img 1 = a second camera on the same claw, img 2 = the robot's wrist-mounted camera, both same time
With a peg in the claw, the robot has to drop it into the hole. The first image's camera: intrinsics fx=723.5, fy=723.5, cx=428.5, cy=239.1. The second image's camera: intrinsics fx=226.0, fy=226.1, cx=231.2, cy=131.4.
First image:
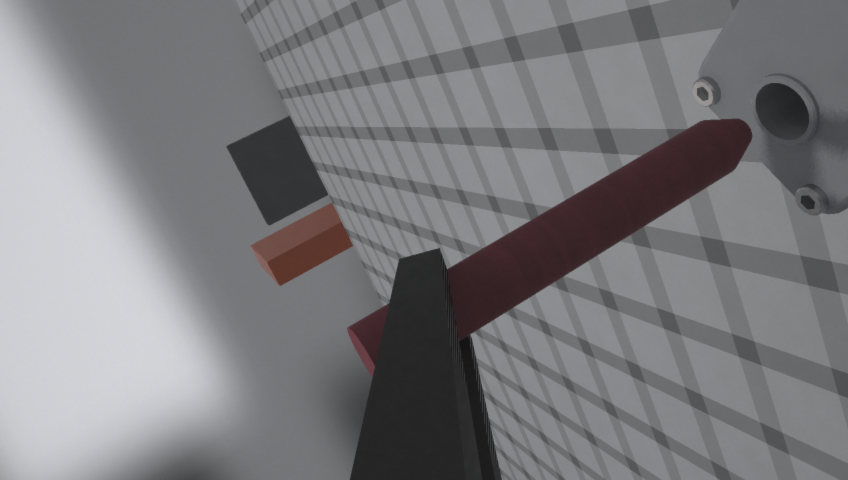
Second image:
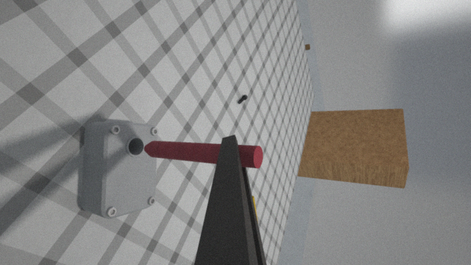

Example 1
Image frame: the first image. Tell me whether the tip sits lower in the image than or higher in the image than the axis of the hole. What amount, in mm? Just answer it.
higher, 1 mm
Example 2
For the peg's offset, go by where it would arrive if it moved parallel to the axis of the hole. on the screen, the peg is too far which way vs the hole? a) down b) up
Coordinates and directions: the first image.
b
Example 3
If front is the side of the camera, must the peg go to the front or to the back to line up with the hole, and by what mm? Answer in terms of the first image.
To the back, 1 mm.
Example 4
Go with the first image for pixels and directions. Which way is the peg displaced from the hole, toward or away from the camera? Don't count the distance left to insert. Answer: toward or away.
toward
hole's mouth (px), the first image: [781, 111]
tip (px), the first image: [740, 131]
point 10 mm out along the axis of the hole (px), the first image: [745, 133]
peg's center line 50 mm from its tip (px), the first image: [533, 256]
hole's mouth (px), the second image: [136, 146]
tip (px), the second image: [147, 148]
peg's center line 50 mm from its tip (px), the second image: [204, 152]
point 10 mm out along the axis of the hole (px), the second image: [145, 147]
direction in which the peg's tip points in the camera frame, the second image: [-0.85, -0.01, 0.52]
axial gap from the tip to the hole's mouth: 11 mm
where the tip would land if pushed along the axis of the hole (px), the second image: [137, 147]
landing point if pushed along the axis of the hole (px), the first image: [781, 107]
